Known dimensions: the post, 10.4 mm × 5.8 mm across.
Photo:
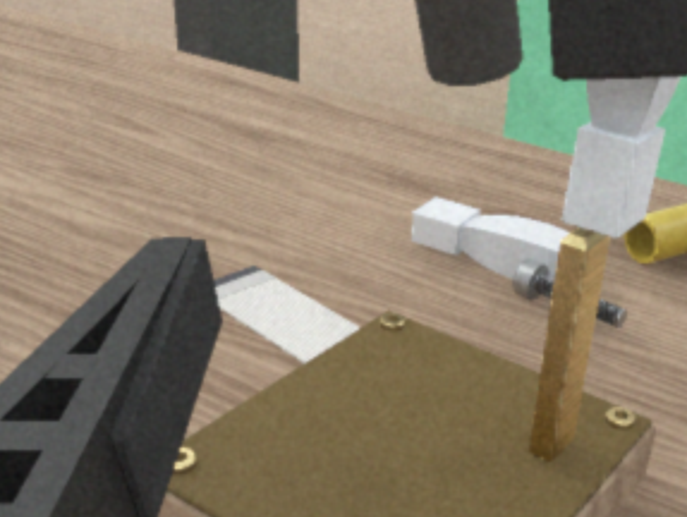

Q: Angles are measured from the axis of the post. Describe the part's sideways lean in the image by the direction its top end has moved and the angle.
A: Right, 2°
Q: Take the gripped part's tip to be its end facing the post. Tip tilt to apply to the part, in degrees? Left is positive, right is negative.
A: -2°
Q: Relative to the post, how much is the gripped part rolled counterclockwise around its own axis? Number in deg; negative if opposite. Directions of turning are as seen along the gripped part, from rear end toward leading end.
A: 4
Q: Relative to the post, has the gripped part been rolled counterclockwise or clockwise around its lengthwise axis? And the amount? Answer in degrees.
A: Counterclockwise, 4°
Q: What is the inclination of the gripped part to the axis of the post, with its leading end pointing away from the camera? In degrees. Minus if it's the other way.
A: -5
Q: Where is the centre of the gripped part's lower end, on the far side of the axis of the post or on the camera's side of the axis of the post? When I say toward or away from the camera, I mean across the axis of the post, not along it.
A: Far side
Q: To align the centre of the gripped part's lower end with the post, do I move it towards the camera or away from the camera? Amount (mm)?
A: Towards, 2 mm
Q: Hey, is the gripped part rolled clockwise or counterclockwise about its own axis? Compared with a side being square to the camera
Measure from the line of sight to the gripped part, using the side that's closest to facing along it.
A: Clockwise
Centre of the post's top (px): (587, 229)
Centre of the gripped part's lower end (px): (603, 220)
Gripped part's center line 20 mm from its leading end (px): (627, 108)
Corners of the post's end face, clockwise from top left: (568, 233), (588, 219), (605, 225), (585, 239)
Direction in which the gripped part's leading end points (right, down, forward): [-0.13, 0.89, 0.44]
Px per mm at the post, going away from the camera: 2.3
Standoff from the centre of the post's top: 1 mm
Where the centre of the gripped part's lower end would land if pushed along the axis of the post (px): (602, 226)
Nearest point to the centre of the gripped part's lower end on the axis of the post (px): (588, 222)
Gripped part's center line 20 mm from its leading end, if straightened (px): (623, 110)
